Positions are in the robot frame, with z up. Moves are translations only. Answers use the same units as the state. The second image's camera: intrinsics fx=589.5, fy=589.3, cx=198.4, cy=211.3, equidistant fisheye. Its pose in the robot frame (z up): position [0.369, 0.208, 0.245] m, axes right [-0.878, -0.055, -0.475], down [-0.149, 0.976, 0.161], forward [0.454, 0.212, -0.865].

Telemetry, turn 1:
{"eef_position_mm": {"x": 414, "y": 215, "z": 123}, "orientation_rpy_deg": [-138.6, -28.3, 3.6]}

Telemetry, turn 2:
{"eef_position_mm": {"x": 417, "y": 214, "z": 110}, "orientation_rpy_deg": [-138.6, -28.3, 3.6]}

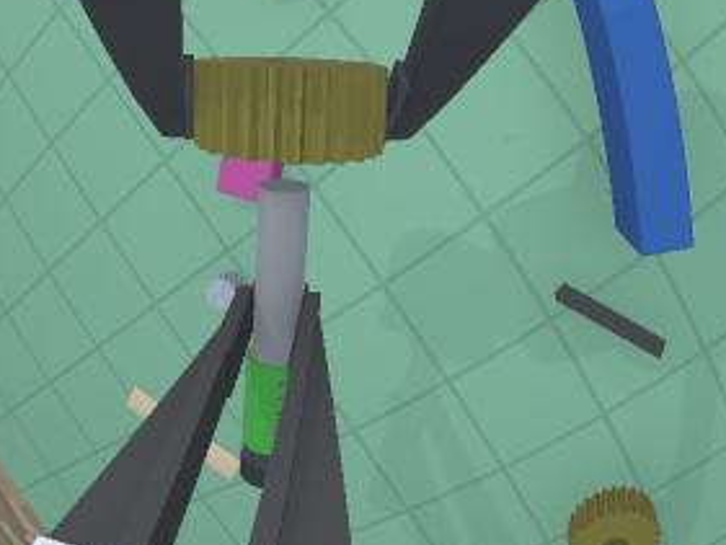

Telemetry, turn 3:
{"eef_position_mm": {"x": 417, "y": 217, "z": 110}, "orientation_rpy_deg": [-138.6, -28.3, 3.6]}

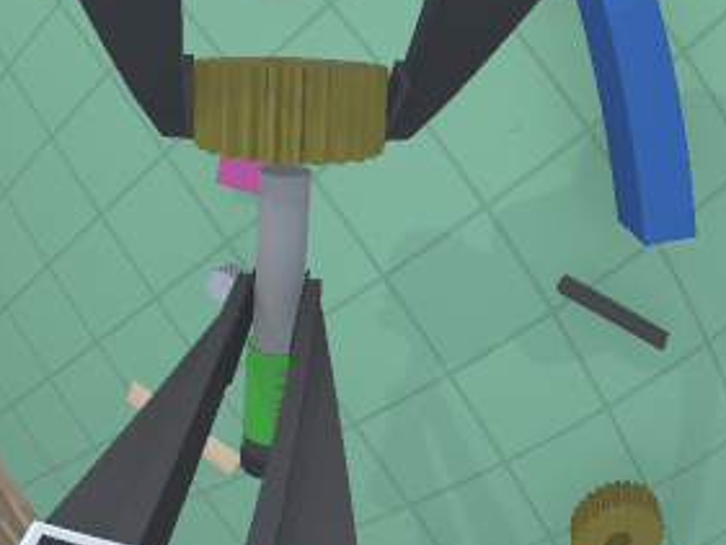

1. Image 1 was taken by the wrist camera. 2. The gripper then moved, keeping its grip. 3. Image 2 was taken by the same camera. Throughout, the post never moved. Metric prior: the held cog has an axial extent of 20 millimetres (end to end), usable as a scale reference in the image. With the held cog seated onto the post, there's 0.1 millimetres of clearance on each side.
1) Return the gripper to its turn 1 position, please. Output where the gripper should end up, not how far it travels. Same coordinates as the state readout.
{"x": 414, "y": 215, "z": 123}
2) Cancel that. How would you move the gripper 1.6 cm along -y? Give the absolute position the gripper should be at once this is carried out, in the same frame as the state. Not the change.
{"x": 417, "y": 201, "z": 110}
